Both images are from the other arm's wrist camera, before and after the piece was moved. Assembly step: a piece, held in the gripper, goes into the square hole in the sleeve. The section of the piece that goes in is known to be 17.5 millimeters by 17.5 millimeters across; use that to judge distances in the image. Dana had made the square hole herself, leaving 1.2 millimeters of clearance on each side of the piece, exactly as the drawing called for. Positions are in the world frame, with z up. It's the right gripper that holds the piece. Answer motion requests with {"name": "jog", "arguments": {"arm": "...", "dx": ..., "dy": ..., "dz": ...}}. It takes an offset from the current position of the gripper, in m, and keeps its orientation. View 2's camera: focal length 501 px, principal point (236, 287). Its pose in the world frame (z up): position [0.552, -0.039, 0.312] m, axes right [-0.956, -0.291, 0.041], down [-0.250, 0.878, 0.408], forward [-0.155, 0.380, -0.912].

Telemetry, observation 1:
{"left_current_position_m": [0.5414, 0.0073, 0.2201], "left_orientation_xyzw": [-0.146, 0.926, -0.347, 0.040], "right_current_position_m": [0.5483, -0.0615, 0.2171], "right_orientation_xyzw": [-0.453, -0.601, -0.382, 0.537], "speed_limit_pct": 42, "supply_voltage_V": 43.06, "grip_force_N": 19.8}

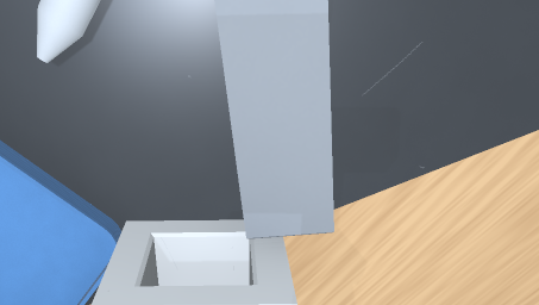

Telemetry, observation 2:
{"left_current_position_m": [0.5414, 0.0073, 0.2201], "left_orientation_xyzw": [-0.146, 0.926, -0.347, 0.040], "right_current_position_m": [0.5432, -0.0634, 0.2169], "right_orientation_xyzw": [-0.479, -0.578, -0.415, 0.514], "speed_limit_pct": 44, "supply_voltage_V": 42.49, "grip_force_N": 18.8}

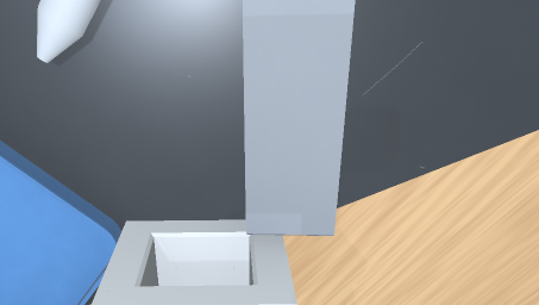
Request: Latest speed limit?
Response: 44%
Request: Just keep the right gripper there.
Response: {"name": "jog", "arguments": {"arm": "right", "dx": 0.0000, "dy": 0.0000, "dz": 0.0000}}
